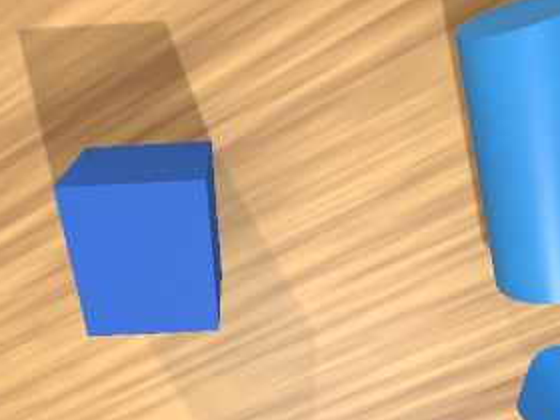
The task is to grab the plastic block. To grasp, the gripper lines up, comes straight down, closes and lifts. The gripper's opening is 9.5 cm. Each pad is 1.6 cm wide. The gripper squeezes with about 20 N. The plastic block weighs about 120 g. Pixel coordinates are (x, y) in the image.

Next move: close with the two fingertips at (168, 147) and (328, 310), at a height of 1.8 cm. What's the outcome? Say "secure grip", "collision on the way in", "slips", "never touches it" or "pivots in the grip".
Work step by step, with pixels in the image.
Way in: a finger hits the plastic block at (144, 182).
Answer: collision on the way in
